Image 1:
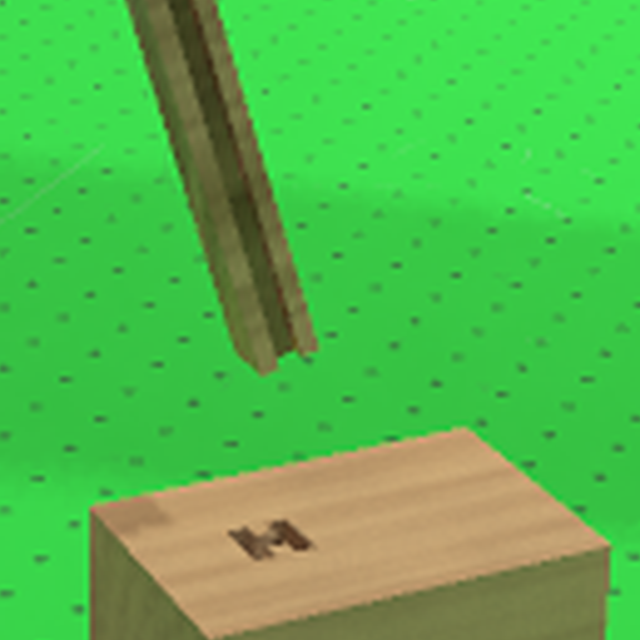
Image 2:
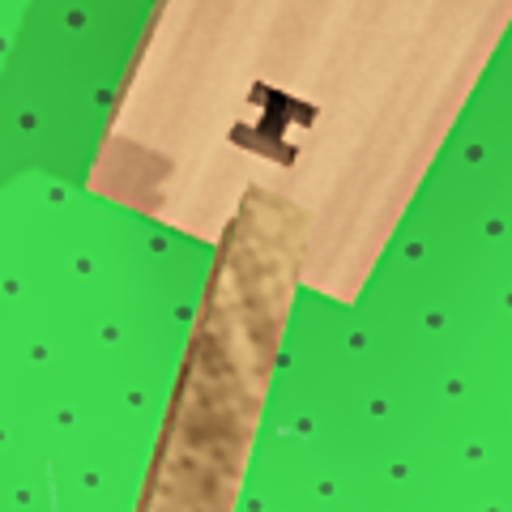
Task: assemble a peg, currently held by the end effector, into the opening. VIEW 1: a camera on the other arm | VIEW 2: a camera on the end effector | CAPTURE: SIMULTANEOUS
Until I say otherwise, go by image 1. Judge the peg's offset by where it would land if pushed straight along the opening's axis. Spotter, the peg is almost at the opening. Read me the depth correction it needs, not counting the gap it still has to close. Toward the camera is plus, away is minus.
-1.0 mm
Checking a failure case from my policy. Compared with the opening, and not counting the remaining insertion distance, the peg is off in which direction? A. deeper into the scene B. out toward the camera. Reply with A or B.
B
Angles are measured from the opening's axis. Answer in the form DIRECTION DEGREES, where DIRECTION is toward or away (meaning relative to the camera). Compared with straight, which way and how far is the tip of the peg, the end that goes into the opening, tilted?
away 7
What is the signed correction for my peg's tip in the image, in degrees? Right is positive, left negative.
-15°
